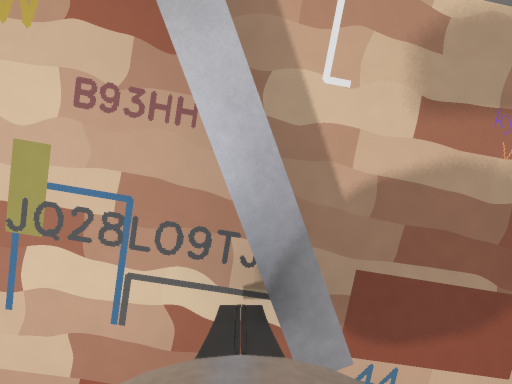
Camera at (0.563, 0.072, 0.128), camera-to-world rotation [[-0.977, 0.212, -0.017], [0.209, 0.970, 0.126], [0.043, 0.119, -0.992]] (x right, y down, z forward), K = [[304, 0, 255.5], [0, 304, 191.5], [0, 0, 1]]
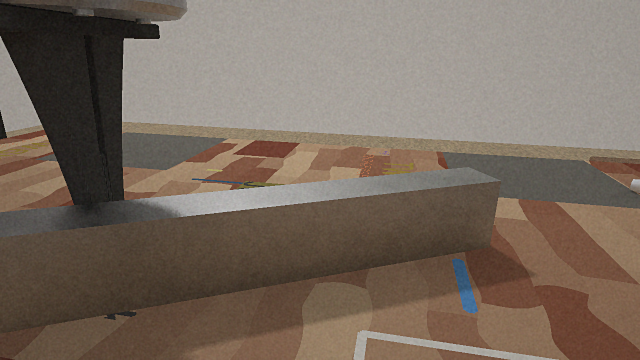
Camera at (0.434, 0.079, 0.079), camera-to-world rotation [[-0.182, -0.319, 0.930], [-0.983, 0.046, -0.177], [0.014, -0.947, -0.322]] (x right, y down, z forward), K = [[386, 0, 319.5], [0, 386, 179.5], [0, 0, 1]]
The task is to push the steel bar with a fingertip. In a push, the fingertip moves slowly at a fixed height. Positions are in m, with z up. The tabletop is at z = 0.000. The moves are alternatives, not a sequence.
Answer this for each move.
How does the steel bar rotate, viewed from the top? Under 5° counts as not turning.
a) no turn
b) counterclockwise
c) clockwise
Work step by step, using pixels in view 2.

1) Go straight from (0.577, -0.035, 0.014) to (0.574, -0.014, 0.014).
Center of mass: (284, 232)
Path: (506, 203) to (467, 208)
Looking along the push, its line passes 0.001 m right of the center of mass.
That leaves almost no lever to turn it.
Answer: a

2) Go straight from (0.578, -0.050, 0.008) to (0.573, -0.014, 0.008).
Center of mass: (284, 232)
Path: (533, 213) to (468, 222)
The line of the push goes through the center of mass.
That leaves almost no lever to turn it.
Answer: a

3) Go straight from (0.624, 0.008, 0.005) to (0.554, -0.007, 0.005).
Center of mass: (284, 232)
Path: (381, 190) to (477, 251)
Looking along the push, its line passes 0.071 m left of the center of mass.
Pushing on the left turns it clockwise.
Answer: c
